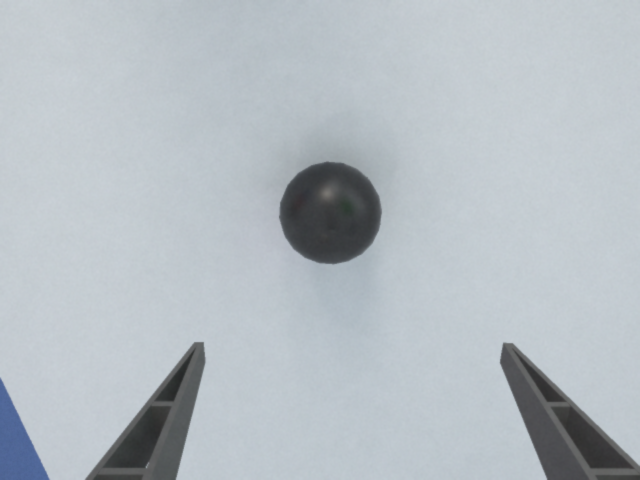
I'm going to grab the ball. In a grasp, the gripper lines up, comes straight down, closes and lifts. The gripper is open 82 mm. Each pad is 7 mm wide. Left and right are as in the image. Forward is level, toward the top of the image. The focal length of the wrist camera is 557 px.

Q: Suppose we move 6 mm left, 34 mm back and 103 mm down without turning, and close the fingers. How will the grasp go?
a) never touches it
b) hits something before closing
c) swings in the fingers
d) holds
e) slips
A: a

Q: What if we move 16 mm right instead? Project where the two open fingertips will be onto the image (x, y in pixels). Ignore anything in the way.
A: (262, 351) and (559, 352)
